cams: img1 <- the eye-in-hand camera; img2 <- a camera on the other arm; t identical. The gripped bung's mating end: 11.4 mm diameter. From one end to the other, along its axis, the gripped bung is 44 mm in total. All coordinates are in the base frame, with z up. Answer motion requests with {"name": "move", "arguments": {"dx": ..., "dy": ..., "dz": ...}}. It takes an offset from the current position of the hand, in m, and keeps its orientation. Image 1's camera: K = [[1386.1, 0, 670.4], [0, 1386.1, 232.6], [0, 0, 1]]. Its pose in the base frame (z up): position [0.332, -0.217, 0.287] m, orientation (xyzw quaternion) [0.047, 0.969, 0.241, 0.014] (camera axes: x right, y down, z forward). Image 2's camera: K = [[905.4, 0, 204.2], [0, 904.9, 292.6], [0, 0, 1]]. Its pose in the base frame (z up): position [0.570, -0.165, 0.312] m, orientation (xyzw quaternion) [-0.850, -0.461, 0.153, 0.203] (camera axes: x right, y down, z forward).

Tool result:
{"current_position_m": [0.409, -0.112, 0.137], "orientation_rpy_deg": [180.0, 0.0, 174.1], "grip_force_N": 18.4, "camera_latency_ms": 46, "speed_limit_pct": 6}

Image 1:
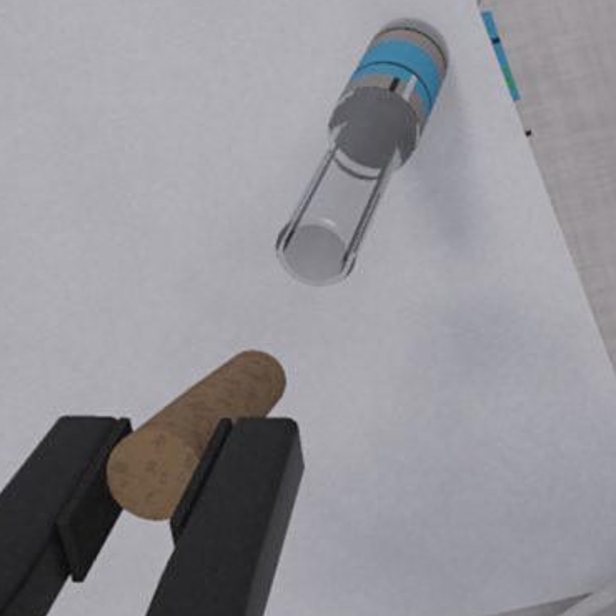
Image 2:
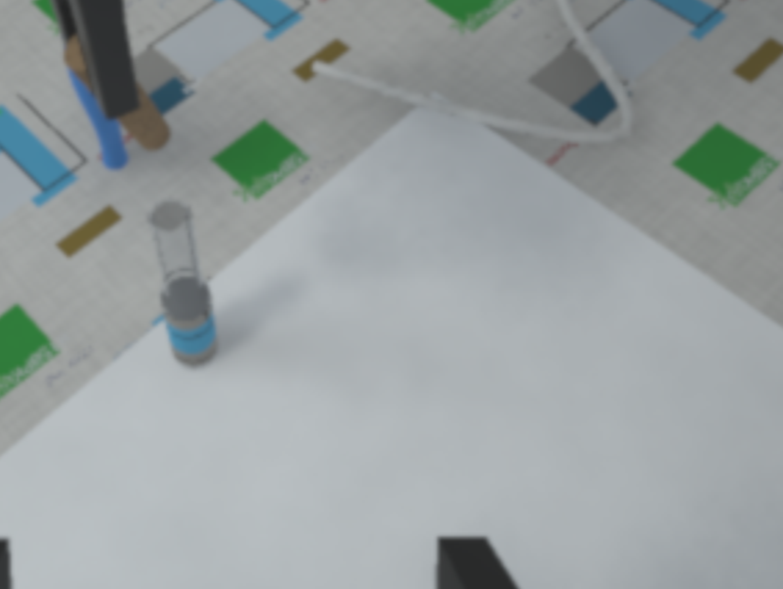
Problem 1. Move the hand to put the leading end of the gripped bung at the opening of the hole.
{"name": "move", "arguments": {"dx": 0.000, "dy": 0.000, "dz": -0.042}}
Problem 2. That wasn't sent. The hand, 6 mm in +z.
{"name": "move", "arguments": {"dx": 0.000, "dy": 0.000, "dz": 0.006}}
